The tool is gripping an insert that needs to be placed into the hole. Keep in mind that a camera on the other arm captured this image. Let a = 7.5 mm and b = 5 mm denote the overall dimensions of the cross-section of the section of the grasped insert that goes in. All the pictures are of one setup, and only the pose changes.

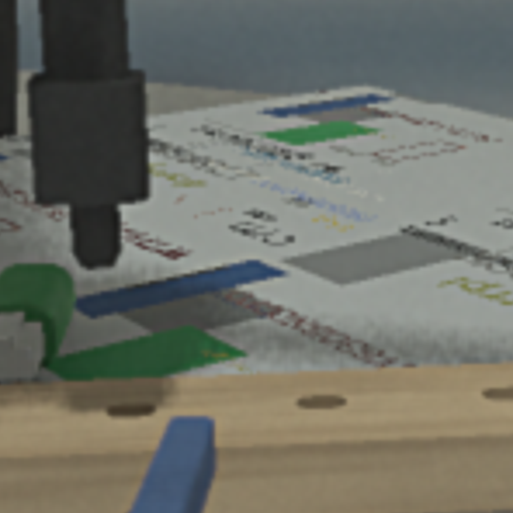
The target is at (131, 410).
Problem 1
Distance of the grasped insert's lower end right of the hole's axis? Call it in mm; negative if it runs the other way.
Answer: -3.8

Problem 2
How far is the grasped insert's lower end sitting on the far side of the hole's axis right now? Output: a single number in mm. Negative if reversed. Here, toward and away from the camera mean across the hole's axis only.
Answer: -5.8

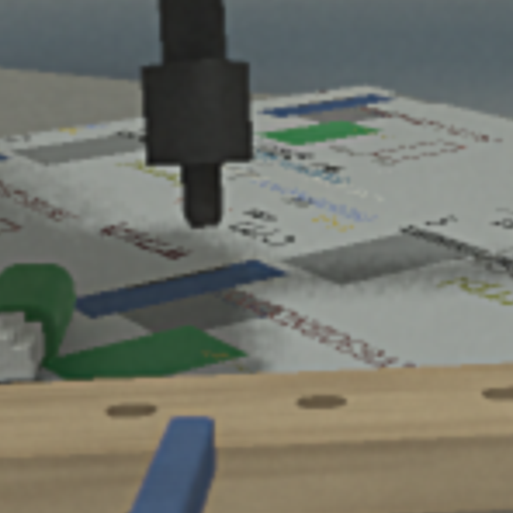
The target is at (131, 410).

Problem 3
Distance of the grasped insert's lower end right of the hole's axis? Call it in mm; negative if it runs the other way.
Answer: +13.5

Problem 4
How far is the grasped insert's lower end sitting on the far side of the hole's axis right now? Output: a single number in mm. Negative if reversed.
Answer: +31.5

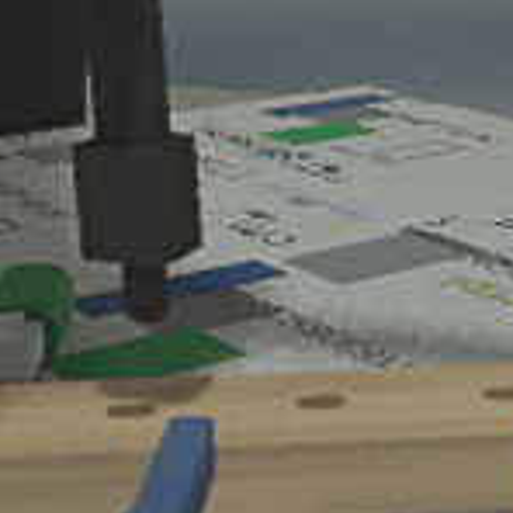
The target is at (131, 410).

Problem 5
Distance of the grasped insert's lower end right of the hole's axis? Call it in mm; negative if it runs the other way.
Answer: +3.5

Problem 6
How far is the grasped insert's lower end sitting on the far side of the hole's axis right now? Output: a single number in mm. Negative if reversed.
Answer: +0.6

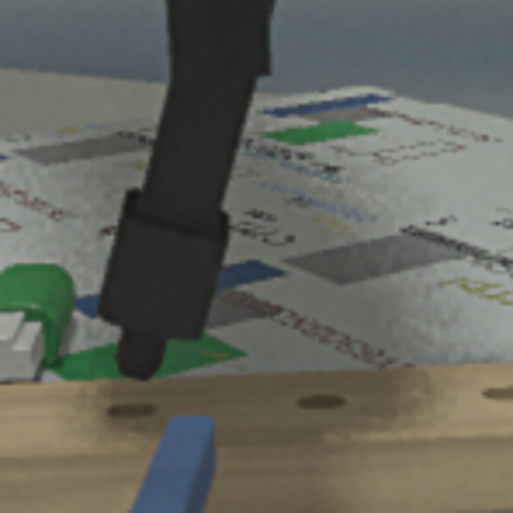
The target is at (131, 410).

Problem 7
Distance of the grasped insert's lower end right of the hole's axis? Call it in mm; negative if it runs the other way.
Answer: +0.8

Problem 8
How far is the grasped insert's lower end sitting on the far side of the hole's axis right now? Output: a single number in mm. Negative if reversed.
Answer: +1.7

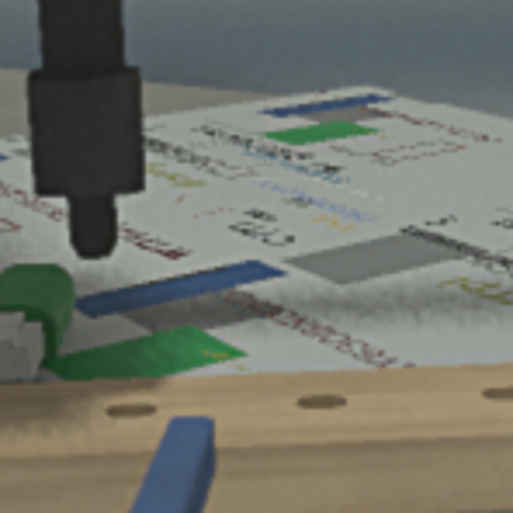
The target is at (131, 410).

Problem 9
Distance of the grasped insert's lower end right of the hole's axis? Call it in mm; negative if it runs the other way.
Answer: -4.2

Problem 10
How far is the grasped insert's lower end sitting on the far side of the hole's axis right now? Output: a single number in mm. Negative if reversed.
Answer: +1.7

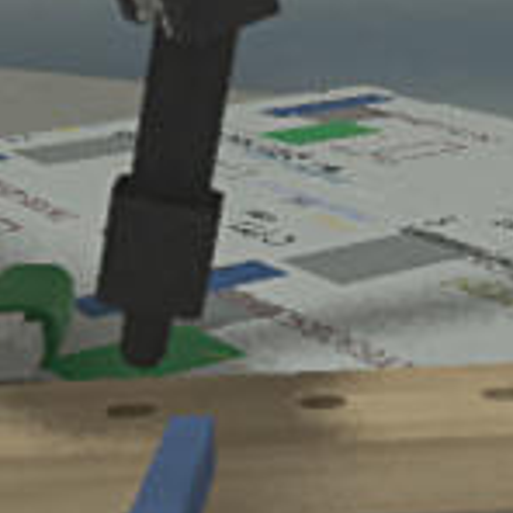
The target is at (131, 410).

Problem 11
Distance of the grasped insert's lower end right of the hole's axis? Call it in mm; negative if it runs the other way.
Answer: +1.8

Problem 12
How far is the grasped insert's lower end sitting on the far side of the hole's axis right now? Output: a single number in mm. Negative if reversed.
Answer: -1.3

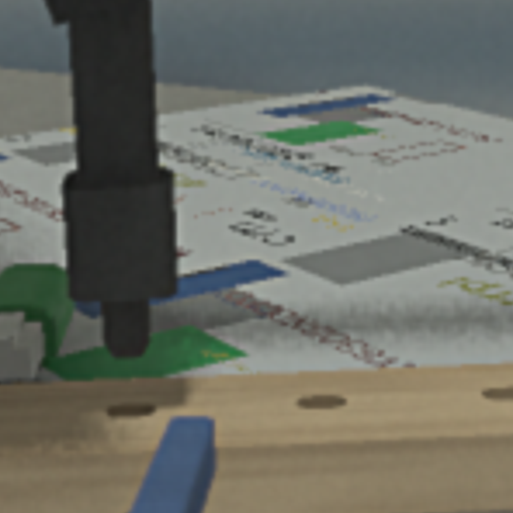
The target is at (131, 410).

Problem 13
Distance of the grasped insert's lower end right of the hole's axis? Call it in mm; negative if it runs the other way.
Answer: 0.0

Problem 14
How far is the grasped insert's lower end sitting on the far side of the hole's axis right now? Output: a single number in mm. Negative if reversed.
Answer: 0.0
